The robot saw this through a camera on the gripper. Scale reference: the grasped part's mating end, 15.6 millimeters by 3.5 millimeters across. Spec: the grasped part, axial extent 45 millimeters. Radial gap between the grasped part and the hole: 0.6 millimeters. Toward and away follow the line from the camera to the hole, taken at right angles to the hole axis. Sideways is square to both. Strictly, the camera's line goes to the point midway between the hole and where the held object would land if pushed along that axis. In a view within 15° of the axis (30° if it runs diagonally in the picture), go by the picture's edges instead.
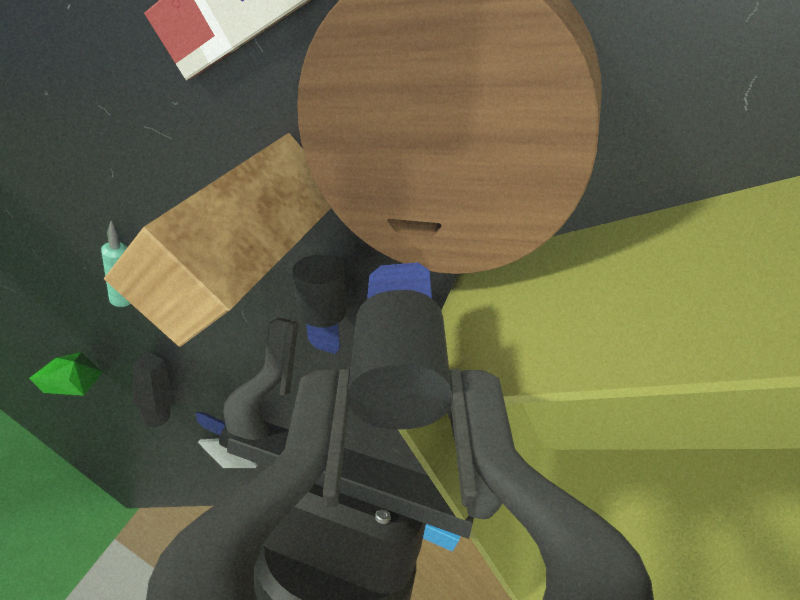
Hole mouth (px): (414, 228)
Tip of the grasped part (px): (399, 267)
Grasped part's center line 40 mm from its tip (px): (399, 379)
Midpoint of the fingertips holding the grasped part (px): (399, 374)
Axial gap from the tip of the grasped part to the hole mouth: 17.9 mm
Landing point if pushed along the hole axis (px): (420, 234)

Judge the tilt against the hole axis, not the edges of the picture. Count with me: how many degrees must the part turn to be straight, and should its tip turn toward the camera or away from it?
10.3 degrees, toward the camera.

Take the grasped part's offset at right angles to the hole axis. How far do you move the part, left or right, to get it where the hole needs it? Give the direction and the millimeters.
2.6 mm left

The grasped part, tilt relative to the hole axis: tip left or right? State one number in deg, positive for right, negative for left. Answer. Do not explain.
-17.1

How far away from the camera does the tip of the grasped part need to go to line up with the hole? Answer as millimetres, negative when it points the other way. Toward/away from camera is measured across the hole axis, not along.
-0.8

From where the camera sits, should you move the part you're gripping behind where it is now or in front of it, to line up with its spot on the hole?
In front

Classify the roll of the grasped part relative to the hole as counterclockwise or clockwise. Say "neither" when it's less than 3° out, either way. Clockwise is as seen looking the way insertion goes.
neither

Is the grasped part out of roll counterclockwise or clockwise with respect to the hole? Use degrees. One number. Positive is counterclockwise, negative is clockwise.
+0.4
